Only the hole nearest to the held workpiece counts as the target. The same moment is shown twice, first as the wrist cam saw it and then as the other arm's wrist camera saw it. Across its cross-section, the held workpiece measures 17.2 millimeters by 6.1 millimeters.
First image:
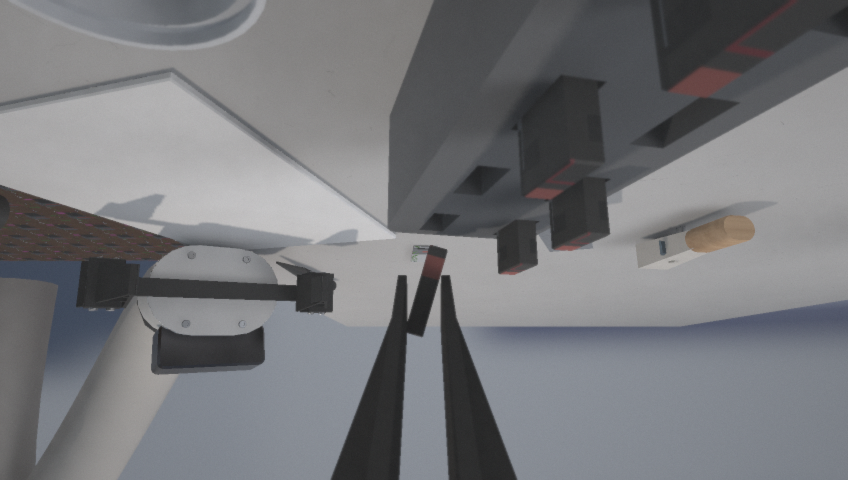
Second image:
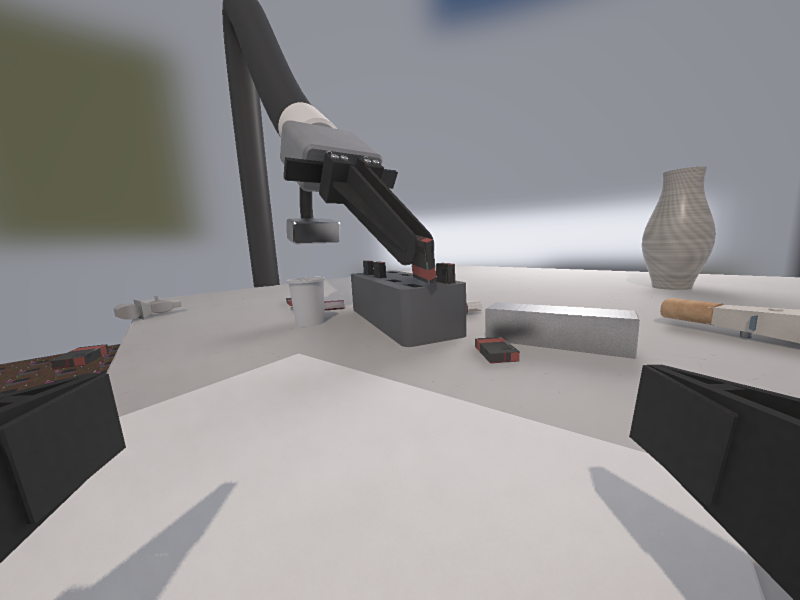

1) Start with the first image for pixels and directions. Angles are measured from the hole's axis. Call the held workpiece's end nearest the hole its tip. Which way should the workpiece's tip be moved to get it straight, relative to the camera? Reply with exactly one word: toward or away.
away
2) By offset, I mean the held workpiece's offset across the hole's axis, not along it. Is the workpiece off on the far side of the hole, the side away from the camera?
Yes
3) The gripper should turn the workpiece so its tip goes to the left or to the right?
So the tip goes to the left.
